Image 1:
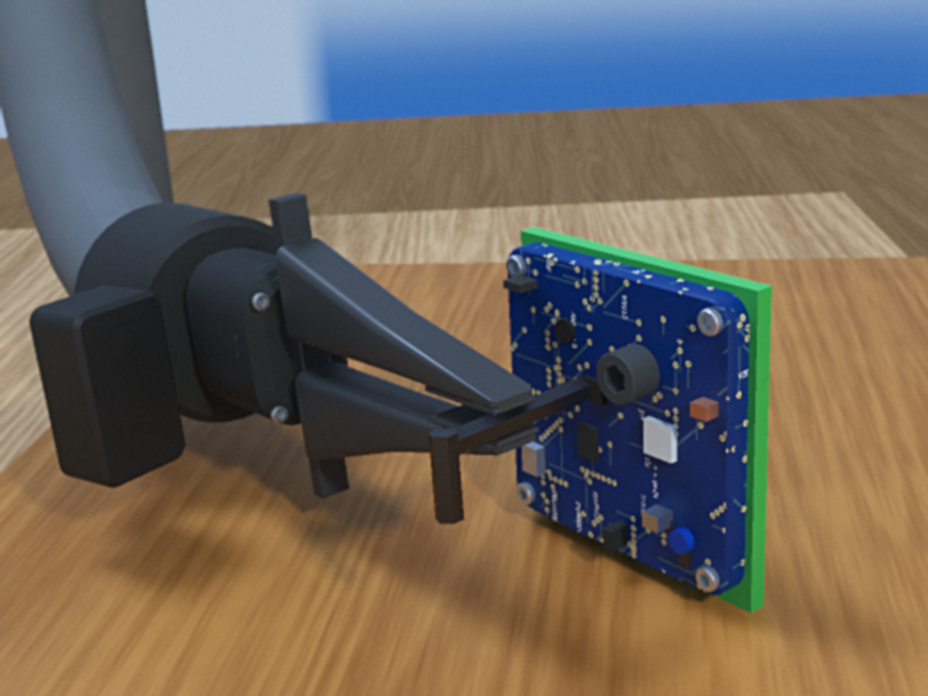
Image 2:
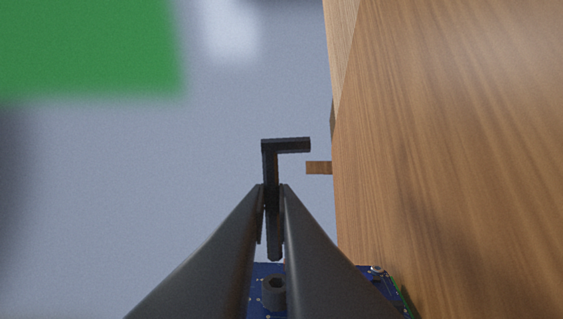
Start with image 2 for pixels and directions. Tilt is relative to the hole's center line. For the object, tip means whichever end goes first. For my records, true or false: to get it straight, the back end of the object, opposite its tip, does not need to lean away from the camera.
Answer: True
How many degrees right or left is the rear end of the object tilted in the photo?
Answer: 2° left.
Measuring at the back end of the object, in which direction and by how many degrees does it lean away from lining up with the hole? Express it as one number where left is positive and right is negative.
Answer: +2°
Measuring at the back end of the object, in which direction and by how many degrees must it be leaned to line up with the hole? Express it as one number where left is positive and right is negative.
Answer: -2°
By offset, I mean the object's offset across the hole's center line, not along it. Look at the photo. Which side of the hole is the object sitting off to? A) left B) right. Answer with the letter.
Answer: A
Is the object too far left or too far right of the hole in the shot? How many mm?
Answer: Left, 0.7 mm
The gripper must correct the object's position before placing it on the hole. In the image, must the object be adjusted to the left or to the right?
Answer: To the right
